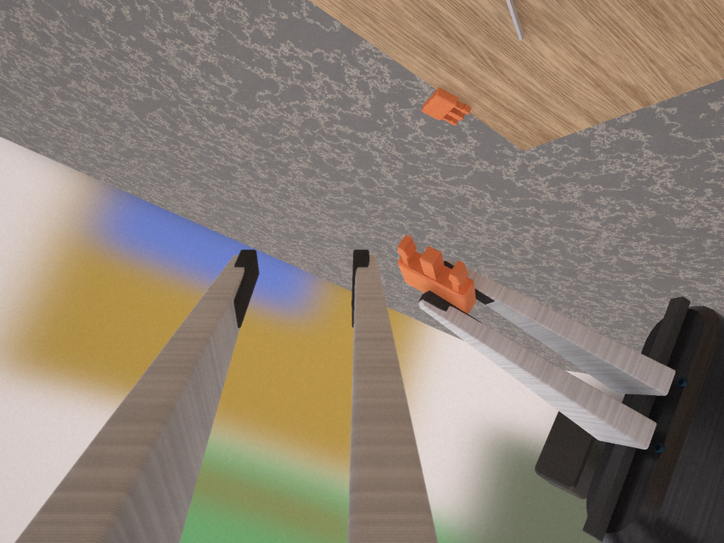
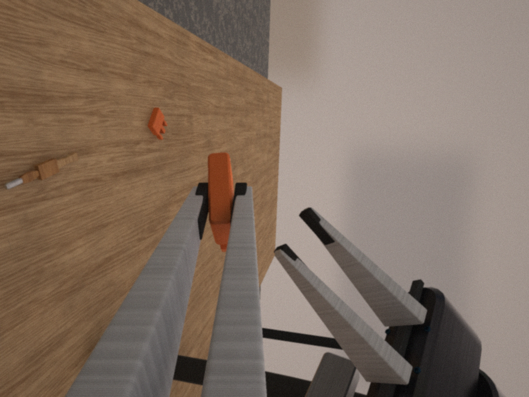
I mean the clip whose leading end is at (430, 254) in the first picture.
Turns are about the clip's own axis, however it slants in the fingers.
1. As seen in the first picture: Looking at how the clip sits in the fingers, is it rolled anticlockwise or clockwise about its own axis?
clockwise
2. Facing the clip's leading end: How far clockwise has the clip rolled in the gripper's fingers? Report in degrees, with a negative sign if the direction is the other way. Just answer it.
5.5
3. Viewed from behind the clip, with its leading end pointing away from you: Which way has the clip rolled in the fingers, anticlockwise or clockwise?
anticlockwise
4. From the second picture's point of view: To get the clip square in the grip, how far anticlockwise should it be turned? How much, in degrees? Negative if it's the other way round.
-5.5
